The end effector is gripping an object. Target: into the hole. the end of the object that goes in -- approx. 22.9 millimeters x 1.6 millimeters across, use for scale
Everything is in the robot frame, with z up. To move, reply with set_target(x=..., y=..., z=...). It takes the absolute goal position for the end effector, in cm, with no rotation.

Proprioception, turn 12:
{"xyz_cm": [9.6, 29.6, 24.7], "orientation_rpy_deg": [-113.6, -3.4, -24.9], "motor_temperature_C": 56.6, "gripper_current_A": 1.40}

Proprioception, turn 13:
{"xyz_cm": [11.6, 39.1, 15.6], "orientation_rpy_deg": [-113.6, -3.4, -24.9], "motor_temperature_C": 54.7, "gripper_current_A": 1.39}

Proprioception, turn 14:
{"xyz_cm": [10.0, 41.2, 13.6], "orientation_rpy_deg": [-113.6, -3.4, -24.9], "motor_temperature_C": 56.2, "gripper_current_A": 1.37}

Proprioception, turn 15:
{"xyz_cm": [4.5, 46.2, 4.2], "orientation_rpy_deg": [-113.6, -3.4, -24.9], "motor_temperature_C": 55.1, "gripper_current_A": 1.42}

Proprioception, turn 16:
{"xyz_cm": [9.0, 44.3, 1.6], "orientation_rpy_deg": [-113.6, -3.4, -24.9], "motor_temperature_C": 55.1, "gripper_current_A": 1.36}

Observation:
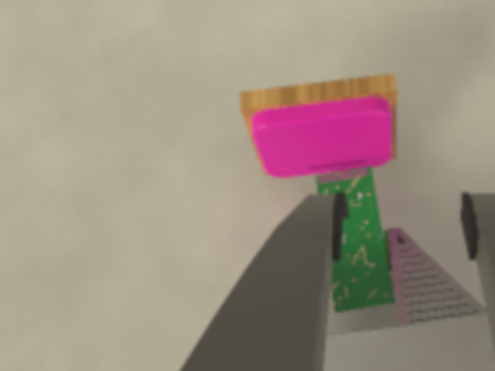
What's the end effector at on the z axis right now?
1.6 cm
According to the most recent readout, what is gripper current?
1.36 A
